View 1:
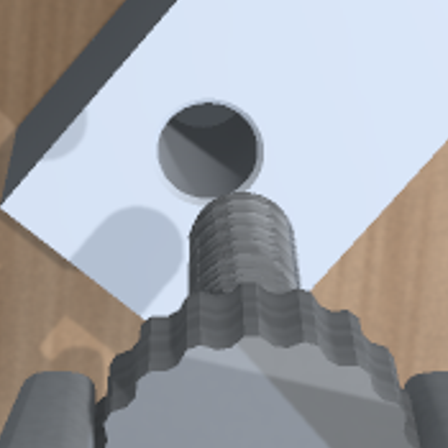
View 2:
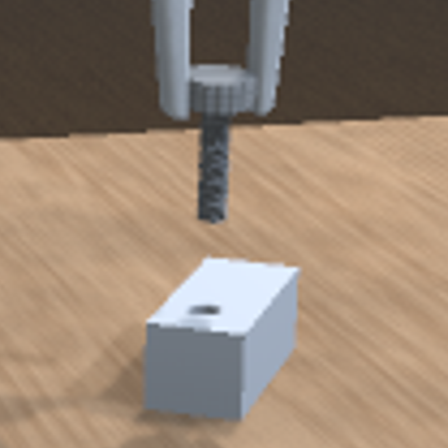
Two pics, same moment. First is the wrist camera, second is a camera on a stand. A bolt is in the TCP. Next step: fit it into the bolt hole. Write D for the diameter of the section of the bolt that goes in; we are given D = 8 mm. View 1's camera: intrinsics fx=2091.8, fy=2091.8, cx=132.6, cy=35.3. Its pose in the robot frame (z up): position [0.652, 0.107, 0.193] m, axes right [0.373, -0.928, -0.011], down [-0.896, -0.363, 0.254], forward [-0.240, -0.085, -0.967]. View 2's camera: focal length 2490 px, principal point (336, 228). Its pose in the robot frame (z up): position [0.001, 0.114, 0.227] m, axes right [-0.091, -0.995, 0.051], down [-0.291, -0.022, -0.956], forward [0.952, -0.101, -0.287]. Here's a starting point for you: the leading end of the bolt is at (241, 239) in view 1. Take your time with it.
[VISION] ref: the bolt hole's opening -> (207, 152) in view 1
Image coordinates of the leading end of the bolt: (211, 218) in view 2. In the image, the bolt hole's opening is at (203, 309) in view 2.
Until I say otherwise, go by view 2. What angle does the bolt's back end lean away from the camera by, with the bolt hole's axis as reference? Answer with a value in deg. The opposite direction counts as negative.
-2

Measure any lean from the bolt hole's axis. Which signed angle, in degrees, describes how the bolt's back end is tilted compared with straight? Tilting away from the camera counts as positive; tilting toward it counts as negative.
-2°

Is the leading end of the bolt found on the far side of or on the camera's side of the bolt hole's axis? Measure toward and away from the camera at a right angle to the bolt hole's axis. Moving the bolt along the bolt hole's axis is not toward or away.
Far side

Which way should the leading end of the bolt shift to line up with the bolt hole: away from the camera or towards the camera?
Towards

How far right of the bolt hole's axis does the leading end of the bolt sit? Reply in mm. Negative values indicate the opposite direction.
1

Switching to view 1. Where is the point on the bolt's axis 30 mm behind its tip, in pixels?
(253, 427)

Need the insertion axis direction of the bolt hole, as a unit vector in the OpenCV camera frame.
[0.01, -0.25, 0.97]

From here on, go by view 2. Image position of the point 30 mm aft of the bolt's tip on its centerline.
(216, 104)

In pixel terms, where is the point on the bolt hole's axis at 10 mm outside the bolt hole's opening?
(204, 271)

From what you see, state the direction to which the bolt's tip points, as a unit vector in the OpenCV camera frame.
[-0.05, 0.95, 0.32]

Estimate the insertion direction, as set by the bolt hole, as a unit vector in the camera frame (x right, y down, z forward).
[-0.05, 0.96, 0.29]

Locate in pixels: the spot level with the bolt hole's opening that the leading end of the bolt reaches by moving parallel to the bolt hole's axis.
(208, 307)

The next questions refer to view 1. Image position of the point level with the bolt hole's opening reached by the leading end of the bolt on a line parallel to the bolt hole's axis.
(230, 142)

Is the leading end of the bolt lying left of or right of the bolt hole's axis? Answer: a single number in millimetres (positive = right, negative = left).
2

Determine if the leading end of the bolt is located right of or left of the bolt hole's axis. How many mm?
Right, 2 mm
